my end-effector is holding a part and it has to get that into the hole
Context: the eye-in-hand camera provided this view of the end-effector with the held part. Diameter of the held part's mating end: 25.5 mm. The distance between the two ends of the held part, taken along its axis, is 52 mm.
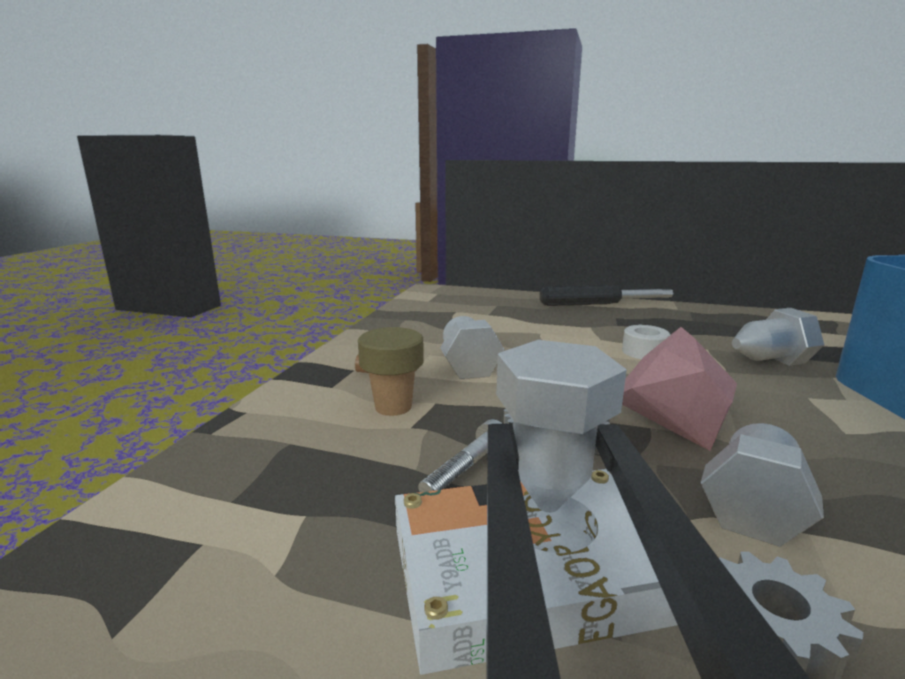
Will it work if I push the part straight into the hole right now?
Yes. It's lined up and straight, so push it straight in.
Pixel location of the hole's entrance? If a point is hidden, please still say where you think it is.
[551, 520]
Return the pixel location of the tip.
[547, 505]
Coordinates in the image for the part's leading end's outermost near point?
[547, 512]
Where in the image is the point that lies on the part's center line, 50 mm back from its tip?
[559, 365]
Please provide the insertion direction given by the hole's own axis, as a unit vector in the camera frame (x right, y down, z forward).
[0.00, 0.94, 0.34]
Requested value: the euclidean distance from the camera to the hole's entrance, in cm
18.9 cm
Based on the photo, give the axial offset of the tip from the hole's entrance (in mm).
5.8 mm
